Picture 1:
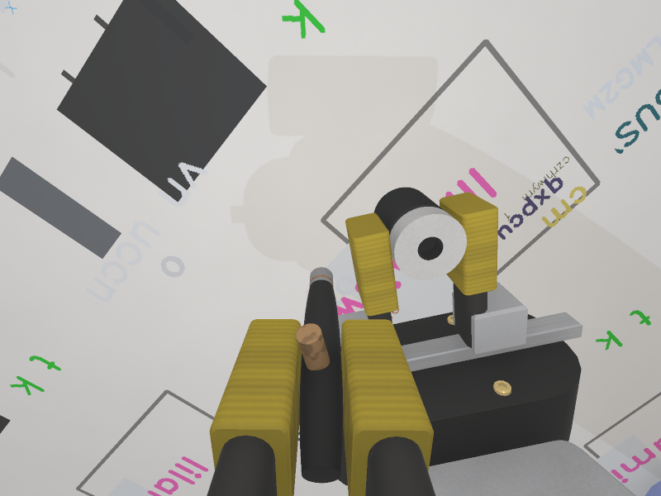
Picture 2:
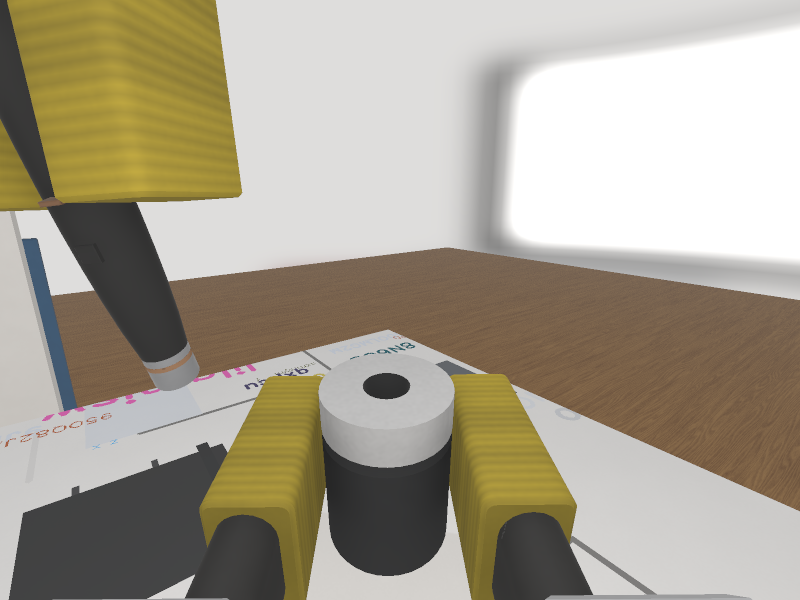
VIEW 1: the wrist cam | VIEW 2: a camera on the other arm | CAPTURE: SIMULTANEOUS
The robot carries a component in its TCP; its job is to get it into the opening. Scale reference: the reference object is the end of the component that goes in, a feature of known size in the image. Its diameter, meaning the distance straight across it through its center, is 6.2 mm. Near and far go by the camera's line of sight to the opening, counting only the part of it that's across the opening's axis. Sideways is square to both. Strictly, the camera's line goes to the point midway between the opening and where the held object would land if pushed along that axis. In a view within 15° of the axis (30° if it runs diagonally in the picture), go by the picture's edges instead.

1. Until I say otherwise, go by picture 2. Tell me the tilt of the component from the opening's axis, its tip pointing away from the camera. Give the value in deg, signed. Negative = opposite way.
7
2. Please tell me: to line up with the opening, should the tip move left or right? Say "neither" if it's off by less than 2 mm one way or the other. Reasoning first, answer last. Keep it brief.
Tip at (178, 377), opening at (386, 385)
Gap along the axis ≈ 1.8 mm
Pushed straight in, it lands at (180, 387)
Its miss has a component of 204.8 px left
Scale that way ≈ 6.94 px/mm
Offset = 204.8 / 6.94 = 29.5 mm
So: Right
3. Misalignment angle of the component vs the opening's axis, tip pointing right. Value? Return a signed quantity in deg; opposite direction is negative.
9
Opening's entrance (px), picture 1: (430, 248)
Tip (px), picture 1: (321, 275)
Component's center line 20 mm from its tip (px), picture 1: (321, 333)
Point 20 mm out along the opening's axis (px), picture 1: (463, 287)
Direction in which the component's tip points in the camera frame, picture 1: [0.01, -0.58, 0.81]
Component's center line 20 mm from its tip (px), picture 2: (117, 253)
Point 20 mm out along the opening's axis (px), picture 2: (385, 254)
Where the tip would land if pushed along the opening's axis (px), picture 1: (320, 272)
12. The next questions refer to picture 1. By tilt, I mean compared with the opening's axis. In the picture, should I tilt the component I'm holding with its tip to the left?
Yes
